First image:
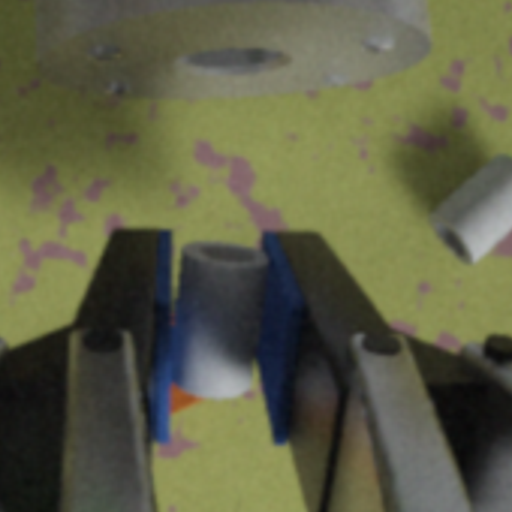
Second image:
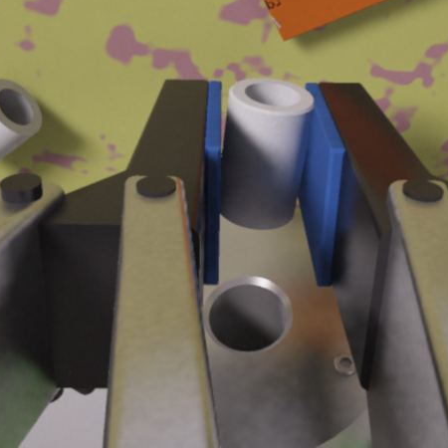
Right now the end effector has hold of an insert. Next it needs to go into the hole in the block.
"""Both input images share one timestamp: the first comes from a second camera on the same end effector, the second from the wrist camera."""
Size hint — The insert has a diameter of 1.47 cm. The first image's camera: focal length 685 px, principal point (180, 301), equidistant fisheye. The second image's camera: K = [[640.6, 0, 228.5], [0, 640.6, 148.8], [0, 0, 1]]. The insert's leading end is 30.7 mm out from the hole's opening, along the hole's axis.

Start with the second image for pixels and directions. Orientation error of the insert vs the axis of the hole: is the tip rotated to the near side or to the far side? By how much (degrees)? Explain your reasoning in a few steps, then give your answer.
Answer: If it were straight, the insert would be seen about 43° from end-on
It's seen about 57° from end-on
Its rear end leans 57 - 43 = 14° to the far side, so its tip points to the near side
Final answer: Near side, 14°
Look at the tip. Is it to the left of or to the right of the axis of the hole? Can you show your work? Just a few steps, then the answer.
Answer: Tip at (255, 206), hole at (247, 313)
Gap along the axis ≈ 30.7 mm
Pushed straight in, it lands at (258, 303)
Its miss has a component of 11.6 px right
Scale that way ≈ 4.62 px/mm
Offset = 11.6 / 4.62 = 2.5 mm
Final answer: Right
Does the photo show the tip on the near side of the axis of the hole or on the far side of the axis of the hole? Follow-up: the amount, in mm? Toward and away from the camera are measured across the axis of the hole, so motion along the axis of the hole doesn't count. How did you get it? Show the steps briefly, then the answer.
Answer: The second image: tip at (255, 206), hole at (247, 313)
The first image: tip at (226, 253), hole at (231, 63)
Let g be the gap along the axis, d the offset away from the second image's camera, and s the offset to the right in the second image
s ≈ 2.5 mm
In the second image it looks 19.1 mm out along the axis: 0.56 g + 0.83 d - 0.01 s = 19.1
In the first image it looks 30.4 mm out along the axis: 0.97 g + 0.23 d - 0.02 s = 30.4
Solving: g = 30.9 mm, d = 2.2 mm
Final answer: Far side, 2.2 mm
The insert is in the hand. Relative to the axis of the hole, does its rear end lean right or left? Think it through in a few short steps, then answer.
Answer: Tip at (255, 206)
20 mm back along its center line: (270, 109)
If it were straight, that would be at (251, 123)
The difference has a component of 19.6 px right
At about 5.95 px/mm, that's 19.6 / 5.95 = 3.3 mm
Its rear end leans asin(3.3 / 20) = 9° that way, so its tip points left
Final answer: Right
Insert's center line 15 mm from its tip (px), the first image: (214, 338)
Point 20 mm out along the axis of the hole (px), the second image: (244, 254)
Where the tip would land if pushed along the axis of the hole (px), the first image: (215, 67)
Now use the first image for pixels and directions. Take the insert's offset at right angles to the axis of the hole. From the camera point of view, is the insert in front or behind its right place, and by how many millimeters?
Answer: Behind, 2.3 mm
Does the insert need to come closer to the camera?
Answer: Yes.
